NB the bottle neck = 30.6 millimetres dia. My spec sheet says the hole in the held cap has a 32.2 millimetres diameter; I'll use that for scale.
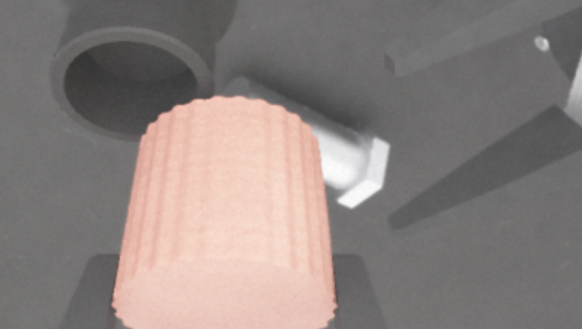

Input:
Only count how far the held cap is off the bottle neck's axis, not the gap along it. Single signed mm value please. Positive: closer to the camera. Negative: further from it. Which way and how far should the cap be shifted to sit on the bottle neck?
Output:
13.2
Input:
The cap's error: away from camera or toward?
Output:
Away from the camera.
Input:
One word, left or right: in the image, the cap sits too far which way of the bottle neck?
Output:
right
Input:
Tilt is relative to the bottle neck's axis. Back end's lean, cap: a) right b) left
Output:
b
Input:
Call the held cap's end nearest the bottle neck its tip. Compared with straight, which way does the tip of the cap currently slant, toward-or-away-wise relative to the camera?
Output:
Toward the camera
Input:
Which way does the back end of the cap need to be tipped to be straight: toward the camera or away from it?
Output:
The back end needs to be tipped toward the camera.
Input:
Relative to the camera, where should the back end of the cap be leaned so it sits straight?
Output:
Toward the camera
